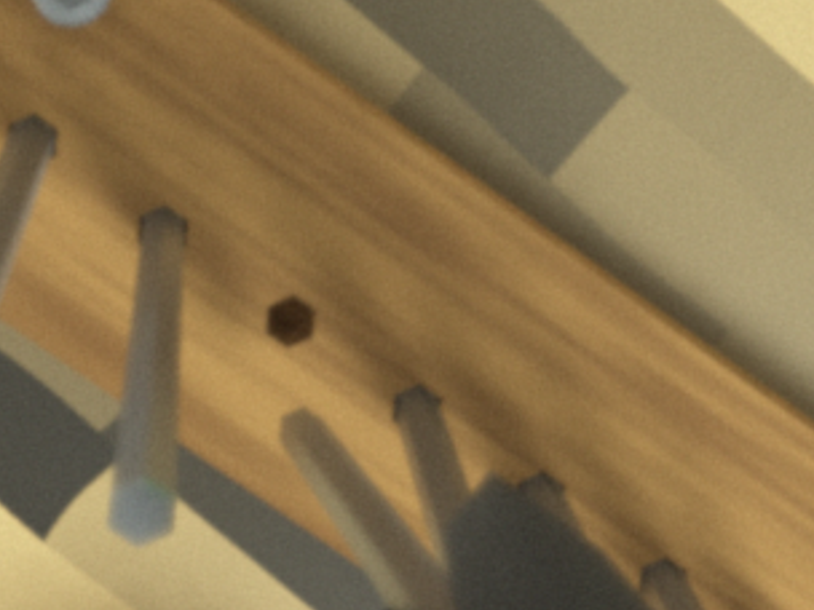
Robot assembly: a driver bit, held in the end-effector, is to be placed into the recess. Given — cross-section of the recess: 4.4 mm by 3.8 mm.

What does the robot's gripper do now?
Swing the driver bit's rear end 6 degrees to the left and 5 degrees away from the viewer, pivoting on its tip. Move the driver bit 6 mm toward the viewer. Then slide it straight in.
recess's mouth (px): (290,321)
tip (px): (300,429)
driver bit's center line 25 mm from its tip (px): (354,502)
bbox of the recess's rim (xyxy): [265, 296, 315, 347]
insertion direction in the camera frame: [-0.04, -0.15, 0.99]
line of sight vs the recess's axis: 15 degrees
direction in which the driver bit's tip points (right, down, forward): [-0.14, -0.04, 0.99]
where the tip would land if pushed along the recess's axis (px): (296,399)
